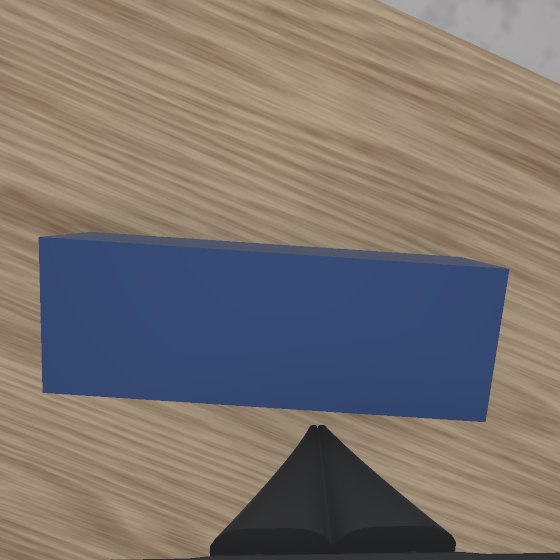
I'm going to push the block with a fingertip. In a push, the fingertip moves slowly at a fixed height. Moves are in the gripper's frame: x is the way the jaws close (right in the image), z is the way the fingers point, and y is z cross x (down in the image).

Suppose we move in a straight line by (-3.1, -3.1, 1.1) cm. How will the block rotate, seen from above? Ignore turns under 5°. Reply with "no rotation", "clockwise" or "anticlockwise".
clockwise

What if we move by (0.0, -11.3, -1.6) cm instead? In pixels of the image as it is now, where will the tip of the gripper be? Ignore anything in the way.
(336, 58)

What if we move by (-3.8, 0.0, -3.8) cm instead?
(181, 555)

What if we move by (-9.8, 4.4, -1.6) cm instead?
(46, 559)

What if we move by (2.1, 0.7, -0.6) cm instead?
(380, 462)
